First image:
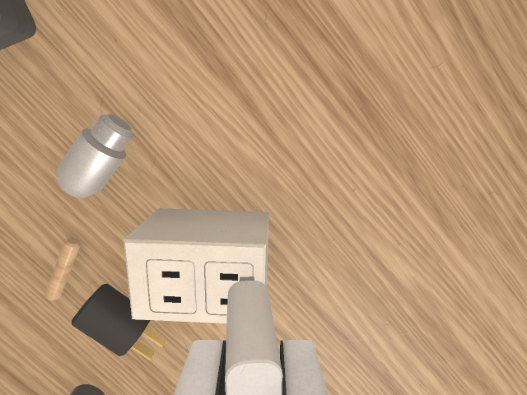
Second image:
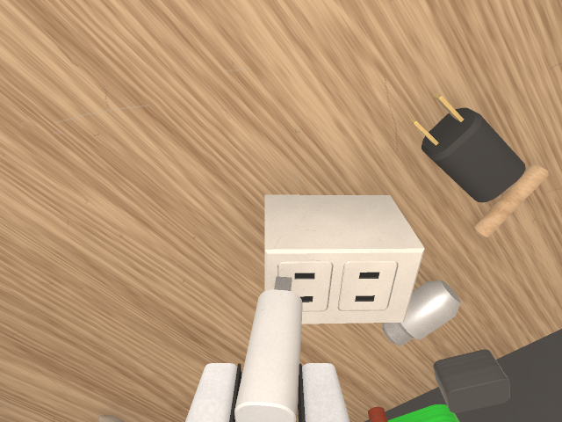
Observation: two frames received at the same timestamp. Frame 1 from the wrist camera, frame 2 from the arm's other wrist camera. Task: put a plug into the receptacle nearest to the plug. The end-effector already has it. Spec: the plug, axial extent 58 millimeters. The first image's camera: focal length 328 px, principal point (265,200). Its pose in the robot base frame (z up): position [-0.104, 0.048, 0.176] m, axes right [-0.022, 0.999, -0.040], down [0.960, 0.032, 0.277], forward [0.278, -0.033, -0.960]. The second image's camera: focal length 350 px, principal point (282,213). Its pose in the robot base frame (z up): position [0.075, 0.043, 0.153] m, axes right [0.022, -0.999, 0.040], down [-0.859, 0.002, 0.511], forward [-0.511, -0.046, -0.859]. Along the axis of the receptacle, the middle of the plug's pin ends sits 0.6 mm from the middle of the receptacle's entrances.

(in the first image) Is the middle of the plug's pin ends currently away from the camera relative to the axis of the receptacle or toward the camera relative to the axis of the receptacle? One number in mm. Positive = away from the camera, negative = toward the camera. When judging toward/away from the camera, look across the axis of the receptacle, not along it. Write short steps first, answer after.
The first image: leading end at (247,290), receptacle at (229,289)
The second image: leading end at (284,289), receptacle at (303,288)
Let g be the gap along the axis, d the offset away from the first image's camera, and s the offset to the right in the first image
s ≈ 8.0 mm
In the first image it looks -1.6 mm out along the axis: 0.54 g + 0.84 d - 0.04 s = -1.6
In the second image it looks -0.2 mm out along the axis: 0.68 g - 0.69 d - 0.25 s = -0.2
Solving: g = 0.7 mm, d = -2.0 mm
Answer: -2.0
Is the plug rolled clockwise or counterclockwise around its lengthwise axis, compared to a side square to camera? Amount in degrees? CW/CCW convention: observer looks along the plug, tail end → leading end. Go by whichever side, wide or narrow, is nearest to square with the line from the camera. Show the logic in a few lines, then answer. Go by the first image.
Across its leading end, its midline runs from (239,290) to (254,290)
Square to the camera, that would run from (239,291) to (254,289)
So it's rolled about 2° clockwise
Answer: 2° clockwise
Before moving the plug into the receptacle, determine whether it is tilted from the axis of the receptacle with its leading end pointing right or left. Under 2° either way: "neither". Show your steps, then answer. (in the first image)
Leading end at (247,290)
50 mm back along its center line: (252,382)
If it were straight, that would be at (231,380)
The difference has a component of 21.4 px right
At about 3.31 px/mm, that's 21.4 / 3.31 = 6.5 mm
Its tail end leans asin(6.5 / 50) = 7° that way, so its leading end points left
Answer: left
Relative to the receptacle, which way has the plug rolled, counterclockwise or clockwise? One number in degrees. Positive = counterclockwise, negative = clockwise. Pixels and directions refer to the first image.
1
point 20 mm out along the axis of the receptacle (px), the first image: (221,317)
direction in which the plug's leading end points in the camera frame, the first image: [-0.09, -0.29, 0.95]
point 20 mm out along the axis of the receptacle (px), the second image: (309,326)
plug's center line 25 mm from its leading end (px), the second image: (277,339)
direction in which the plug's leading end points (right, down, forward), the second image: [0.09, -0.49, 0.87]
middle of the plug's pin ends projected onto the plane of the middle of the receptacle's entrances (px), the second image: (284,288)
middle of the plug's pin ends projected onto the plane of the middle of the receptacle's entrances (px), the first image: (247,289)
